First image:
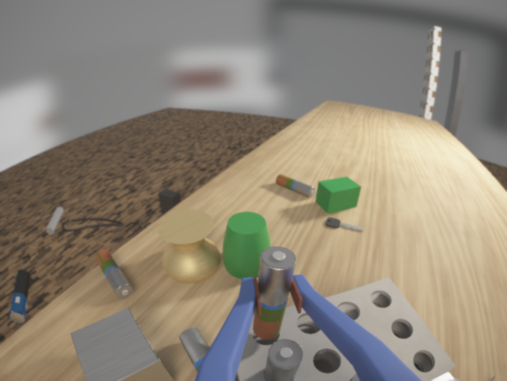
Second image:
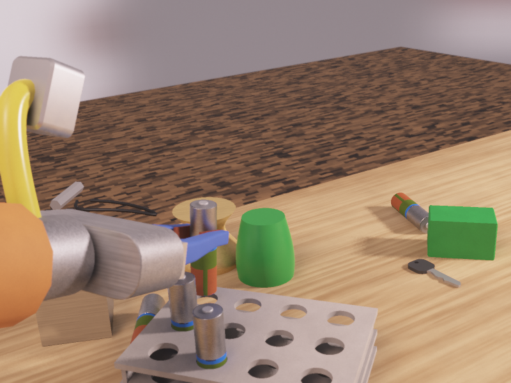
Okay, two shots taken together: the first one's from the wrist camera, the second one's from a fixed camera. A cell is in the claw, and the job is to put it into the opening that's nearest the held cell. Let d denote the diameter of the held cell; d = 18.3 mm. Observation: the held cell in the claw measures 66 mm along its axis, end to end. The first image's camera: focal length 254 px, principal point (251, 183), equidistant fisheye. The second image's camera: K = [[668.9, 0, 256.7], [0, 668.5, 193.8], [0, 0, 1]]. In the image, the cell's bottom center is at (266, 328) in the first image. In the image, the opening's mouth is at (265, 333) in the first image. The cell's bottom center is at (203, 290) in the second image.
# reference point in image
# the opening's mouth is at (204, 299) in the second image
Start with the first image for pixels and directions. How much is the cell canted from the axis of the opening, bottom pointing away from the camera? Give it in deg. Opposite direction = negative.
-4
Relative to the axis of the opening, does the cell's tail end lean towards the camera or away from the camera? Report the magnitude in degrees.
Away, 4°
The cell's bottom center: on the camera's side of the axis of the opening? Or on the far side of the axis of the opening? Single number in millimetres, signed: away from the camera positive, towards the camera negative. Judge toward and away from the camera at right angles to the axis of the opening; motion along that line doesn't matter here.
0
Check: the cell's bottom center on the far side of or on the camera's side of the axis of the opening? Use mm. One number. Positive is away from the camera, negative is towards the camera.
0
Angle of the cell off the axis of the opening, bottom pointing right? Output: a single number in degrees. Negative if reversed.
-2
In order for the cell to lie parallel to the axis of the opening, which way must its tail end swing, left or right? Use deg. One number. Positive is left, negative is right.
2
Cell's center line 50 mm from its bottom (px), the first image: (275, 277)
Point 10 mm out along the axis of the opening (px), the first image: (266, 326)
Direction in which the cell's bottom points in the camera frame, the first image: [-0.05, 0.91, 0.41]
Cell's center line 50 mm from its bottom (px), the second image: (203, 224)
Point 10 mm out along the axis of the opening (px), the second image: (203, 286)
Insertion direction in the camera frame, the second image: [0.05, 0.93, 0.37]
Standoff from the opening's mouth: 7 mm
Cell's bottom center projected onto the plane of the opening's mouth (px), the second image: (204, 299)
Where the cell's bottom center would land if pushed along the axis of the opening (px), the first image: (265, 333)
